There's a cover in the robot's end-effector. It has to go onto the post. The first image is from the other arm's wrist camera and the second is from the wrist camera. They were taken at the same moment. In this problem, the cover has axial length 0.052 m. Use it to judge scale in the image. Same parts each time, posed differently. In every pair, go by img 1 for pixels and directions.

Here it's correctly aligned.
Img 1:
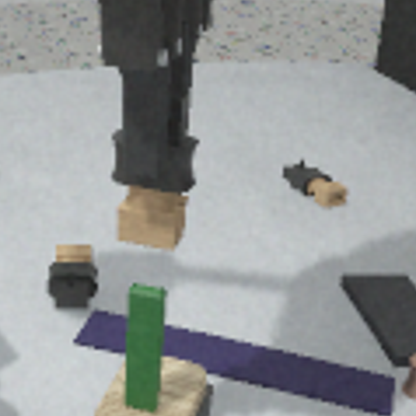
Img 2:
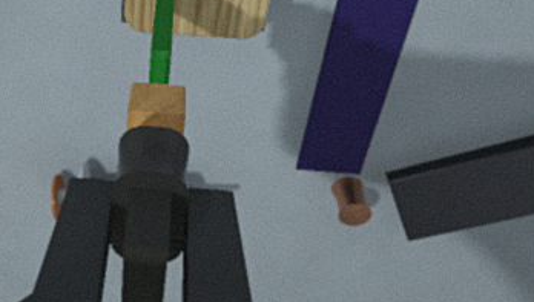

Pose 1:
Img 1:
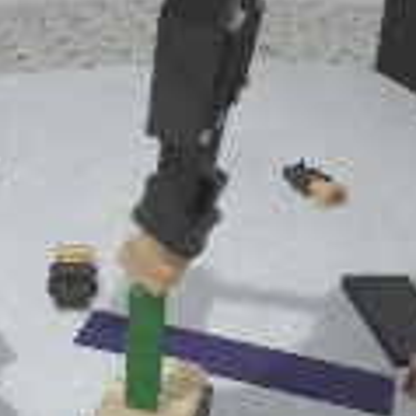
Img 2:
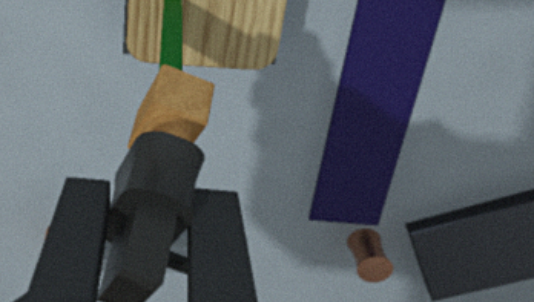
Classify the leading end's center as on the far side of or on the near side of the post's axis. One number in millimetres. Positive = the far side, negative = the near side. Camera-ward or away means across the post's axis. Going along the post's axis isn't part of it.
2
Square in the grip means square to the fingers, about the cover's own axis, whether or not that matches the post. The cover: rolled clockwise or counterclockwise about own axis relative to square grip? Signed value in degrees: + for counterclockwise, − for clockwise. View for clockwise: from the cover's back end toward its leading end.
-17
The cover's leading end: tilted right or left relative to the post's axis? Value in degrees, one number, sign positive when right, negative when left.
-17
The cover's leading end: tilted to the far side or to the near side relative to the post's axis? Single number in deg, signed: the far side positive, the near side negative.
14
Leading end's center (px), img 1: [147, 272]
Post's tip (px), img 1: [147, 288]

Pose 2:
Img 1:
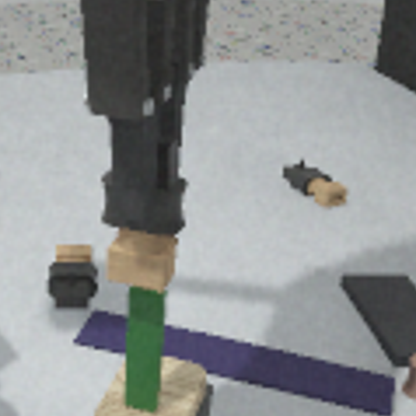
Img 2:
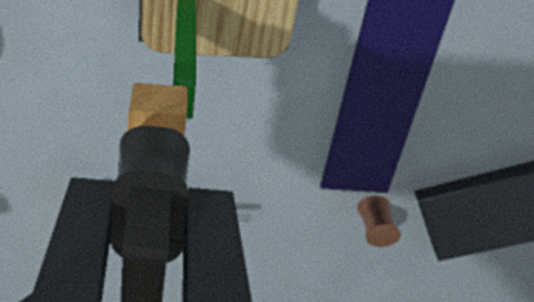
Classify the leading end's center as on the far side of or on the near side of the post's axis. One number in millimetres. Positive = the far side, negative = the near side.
-6
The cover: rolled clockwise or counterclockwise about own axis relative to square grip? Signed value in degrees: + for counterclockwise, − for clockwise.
0
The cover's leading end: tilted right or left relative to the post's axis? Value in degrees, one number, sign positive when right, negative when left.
0
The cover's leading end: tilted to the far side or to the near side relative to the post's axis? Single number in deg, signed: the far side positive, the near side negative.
0
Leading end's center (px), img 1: [141, 276]
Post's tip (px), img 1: [147, 288]

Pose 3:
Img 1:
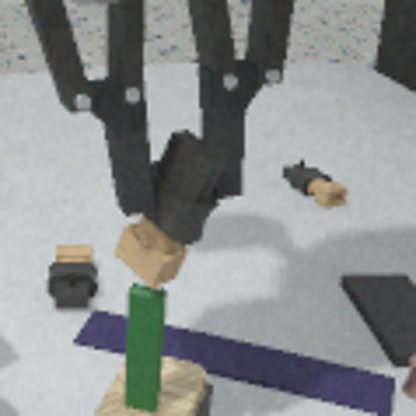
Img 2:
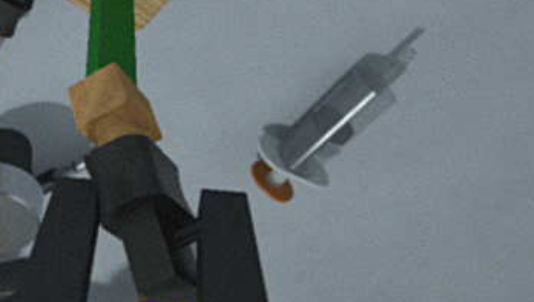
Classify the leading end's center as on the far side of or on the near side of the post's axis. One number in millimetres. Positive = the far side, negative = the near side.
4
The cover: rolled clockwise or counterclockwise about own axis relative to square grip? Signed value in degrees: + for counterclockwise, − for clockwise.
27
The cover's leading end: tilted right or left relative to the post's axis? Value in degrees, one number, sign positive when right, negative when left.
-18
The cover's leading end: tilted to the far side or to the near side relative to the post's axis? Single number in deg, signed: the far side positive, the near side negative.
6
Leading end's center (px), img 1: [144, 266]
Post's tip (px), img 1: [147, 288]

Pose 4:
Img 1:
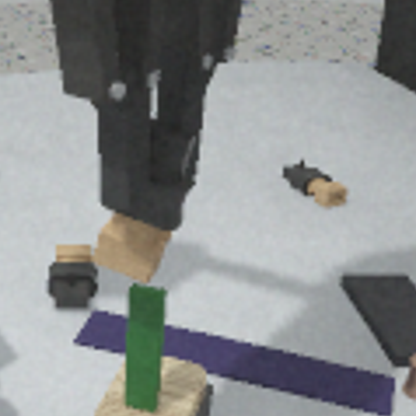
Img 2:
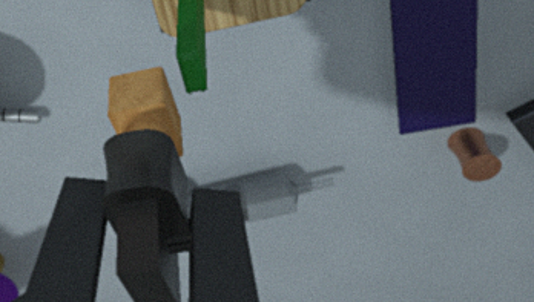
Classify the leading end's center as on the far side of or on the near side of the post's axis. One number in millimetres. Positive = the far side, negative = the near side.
-9
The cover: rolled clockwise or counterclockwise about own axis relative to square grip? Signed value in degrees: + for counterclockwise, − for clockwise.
17
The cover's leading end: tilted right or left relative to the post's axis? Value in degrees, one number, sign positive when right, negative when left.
-12
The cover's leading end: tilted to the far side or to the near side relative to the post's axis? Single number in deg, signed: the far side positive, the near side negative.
3
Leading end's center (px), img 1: [125, 264]
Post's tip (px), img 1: [147, 288]

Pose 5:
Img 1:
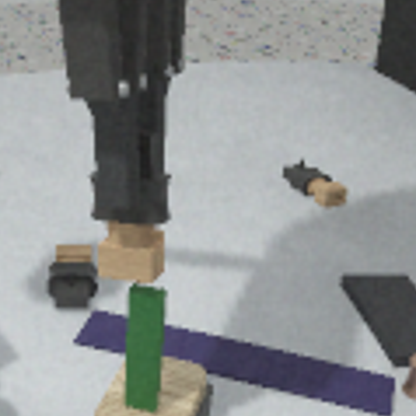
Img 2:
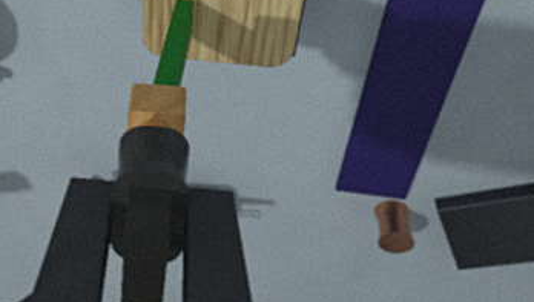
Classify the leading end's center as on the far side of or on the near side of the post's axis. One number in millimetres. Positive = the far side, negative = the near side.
2
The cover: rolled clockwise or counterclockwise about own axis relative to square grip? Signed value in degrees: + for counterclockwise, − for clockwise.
0
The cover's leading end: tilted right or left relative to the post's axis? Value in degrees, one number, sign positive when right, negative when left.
3
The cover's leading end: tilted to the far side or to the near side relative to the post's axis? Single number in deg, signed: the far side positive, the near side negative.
-8
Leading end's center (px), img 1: [131, 273]
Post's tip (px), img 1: [147, 288]
